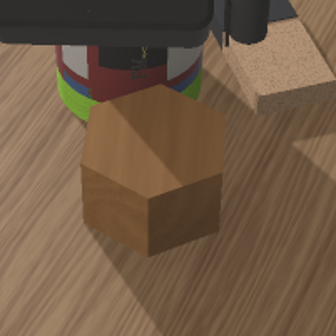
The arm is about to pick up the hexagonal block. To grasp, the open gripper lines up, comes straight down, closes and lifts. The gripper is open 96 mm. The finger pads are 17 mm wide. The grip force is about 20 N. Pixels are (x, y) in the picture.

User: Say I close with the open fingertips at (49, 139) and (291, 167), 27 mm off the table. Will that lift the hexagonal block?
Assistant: Yes.
